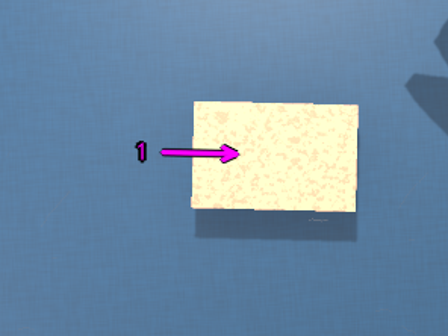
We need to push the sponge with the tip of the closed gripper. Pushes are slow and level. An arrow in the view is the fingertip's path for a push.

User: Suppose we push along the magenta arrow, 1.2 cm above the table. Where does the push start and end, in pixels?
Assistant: From [163, 152] to [235, 154]

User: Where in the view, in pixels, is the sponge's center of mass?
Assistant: [275, 155]

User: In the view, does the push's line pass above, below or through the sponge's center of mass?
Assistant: Through it

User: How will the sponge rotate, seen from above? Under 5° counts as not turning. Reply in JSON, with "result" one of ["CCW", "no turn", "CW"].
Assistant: {"result": "no turn"}
